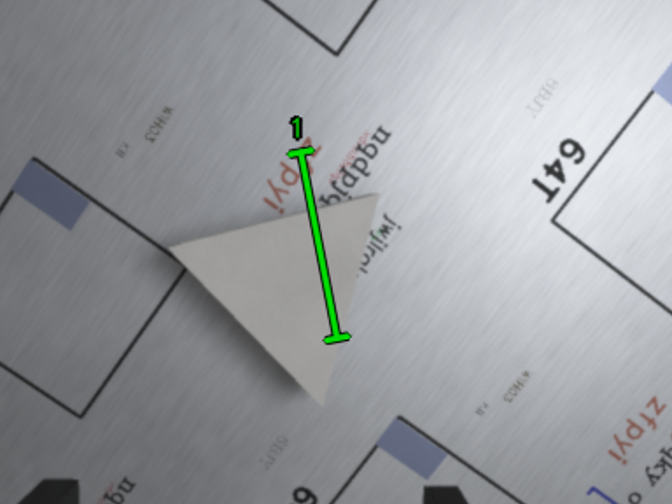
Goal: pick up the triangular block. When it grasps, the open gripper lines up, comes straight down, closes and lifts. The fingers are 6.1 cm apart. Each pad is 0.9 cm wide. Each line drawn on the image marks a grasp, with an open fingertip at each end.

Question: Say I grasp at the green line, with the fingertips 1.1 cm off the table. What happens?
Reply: A finger hits the triangular block on the way in.
